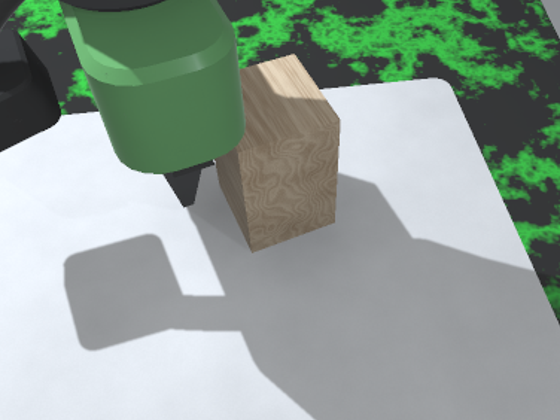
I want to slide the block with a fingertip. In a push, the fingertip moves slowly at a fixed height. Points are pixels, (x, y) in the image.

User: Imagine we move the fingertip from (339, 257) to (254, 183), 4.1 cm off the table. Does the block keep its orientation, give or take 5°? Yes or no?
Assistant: No
